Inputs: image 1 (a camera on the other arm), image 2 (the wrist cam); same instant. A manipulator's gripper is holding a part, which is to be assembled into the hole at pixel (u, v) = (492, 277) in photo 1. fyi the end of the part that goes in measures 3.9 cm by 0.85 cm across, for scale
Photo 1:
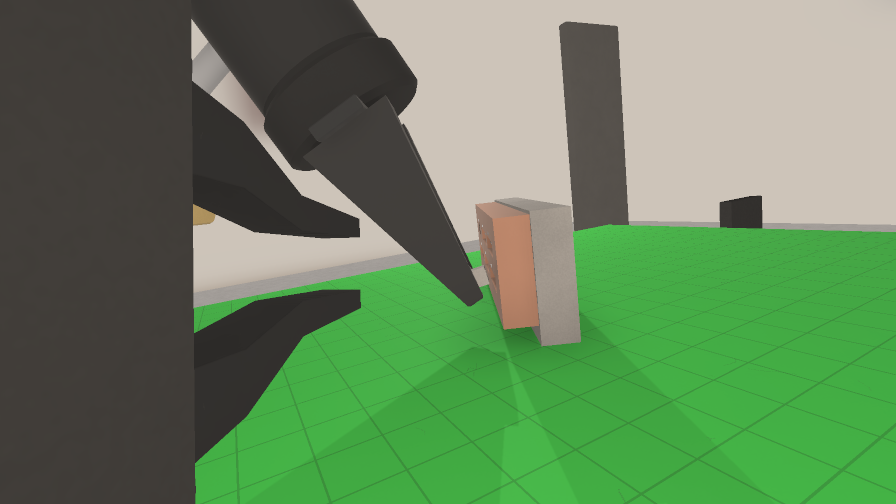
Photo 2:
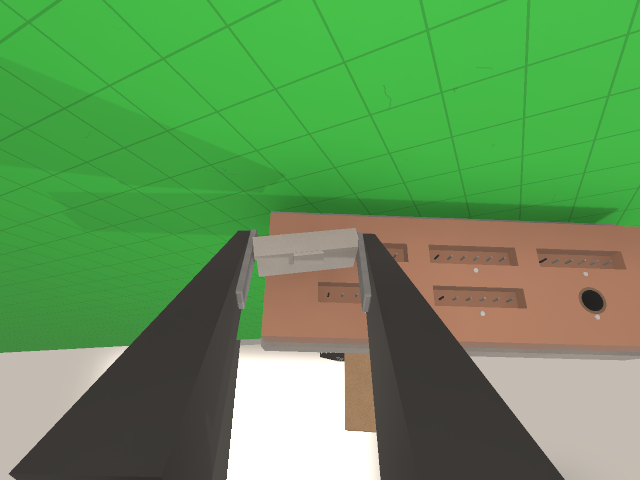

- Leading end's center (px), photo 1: [486, 273]
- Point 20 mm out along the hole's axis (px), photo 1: [458, 281]
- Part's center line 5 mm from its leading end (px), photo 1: [477, 276]
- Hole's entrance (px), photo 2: [363, 251]
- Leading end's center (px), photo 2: [305, 263]
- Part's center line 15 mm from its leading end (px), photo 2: [306, 242]
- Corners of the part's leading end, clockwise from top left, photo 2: [257, 259], [348, 250], [352, 267], [258, 277]
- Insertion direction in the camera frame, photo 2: [-0.04, 0.38, 0.92]
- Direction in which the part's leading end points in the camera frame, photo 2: [-0.06, 0.58, 0.81]
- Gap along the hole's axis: 5 mm
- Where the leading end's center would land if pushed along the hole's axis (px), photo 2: [305, 267]
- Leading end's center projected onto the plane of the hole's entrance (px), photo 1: [495, 272]

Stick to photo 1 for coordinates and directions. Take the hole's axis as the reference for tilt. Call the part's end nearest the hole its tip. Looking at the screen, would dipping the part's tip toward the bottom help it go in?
Yes

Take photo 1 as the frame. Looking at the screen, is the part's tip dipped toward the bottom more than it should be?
No

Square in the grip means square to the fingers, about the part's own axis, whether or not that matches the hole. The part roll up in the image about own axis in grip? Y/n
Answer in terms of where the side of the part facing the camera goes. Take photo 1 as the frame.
Yes

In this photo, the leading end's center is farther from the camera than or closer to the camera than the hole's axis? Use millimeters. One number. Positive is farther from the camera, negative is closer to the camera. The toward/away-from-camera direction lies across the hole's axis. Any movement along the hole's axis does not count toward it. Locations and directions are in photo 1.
-26

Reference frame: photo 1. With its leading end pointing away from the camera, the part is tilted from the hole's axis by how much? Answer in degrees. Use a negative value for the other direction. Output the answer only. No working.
-4

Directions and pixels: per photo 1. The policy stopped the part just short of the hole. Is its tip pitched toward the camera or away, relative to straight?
Its tip is pitched toward the camera.

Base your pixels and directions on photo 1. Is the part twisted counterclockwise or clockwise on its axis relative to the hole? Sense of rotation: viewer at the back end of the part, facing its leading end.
Counterclockwise

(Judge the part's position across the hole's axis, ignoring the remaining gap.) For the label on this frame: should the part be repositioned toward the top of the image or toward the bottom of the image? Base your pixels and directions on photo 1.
Bottom
